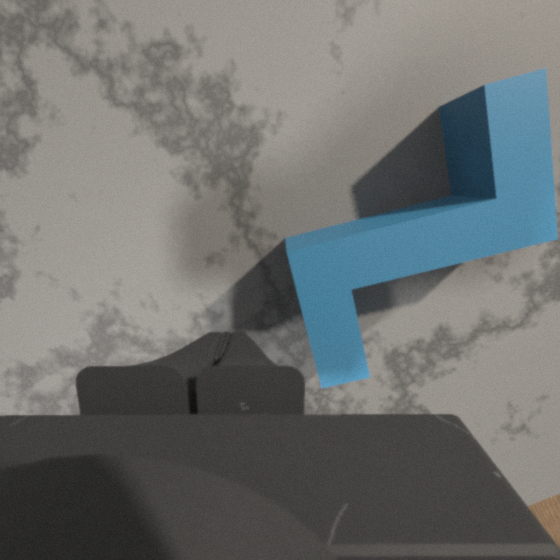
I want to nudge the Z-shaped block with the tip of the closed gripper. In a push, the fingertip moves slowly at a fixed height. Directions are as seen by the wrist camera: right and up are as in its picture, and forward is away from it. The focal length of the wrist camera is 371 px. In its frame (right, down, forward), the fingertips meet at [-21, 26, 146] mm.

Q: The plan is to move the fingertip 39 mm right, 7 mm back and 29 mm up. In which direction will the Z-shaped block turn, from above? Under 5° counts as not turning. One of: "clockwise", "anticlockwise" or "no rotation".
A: no rotation
